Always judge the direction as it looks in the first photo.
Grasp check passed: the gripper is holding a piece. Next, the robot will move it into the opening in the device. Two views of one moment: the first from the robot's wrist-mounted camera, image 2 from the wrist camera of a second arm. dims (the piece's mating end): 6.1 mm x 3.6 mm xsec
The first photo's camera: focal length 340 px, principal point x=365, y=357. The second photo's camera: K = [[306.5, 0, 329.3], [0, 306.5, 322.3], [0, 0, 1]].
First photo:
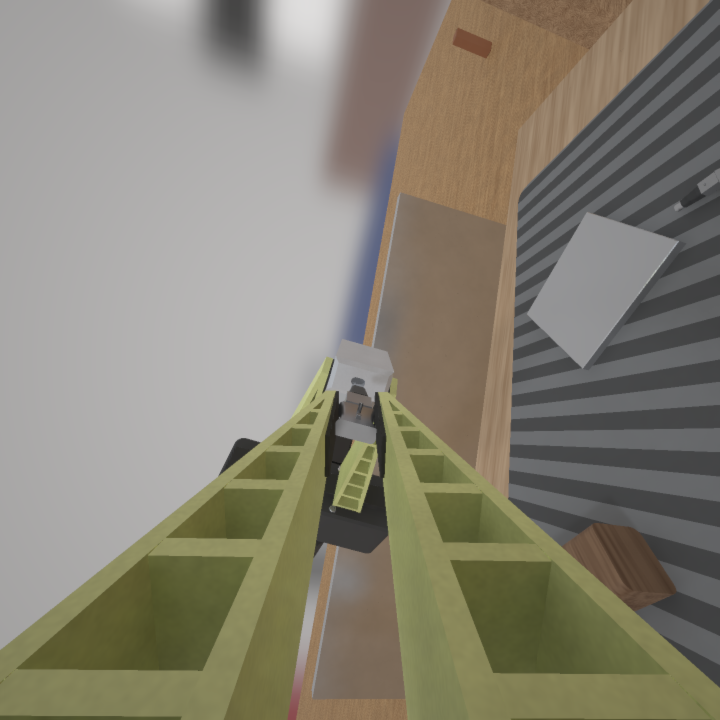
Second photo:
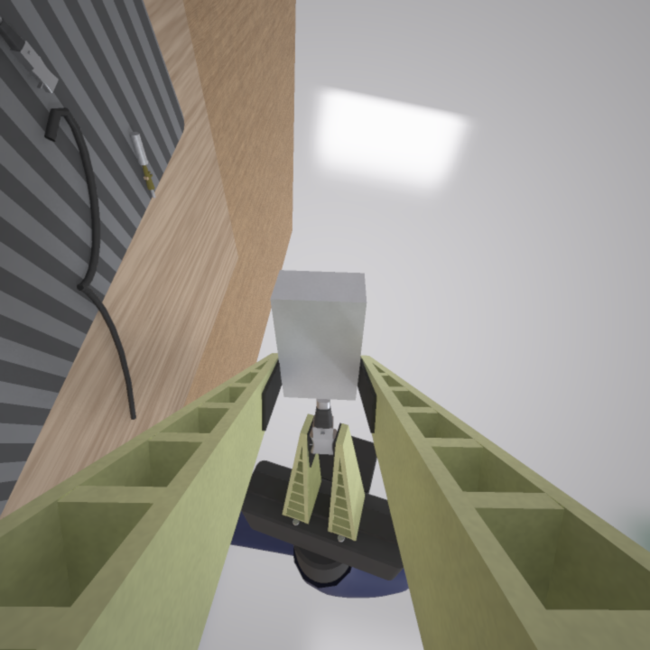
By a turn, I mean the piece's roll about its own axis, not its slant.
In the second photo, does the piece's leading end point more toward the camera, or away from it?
toward

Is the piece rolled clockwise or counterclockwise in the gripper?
clockwise
